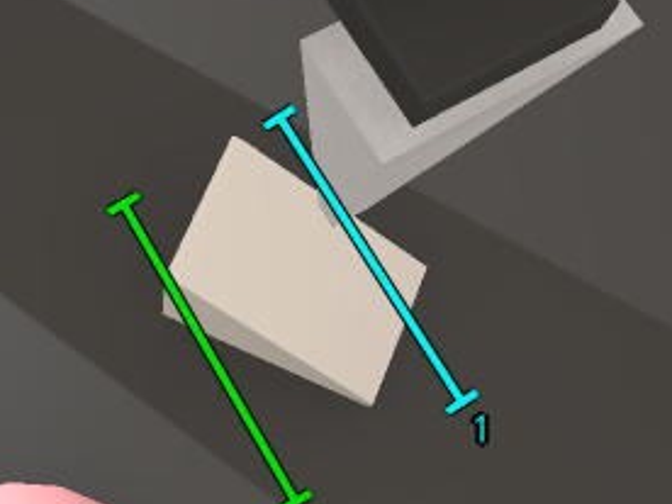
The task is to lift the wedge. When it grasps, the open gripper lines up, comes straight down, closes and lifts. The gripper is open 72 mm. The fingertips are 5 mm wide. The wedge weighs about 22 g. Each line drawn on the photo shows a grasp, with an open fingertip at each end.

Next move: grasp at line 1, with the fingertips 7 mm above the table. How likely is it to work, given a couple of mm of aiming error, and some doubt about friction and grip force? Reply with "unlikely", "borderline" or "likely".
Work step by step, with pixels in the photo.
Open fingertips: [279, 117] and [462, 402]
Way in: clear.
The fingers overlap it by 8 mm from their tips.
They meet a corner or a slope.
That's too steep for friction to hold.
Answer: unlikely
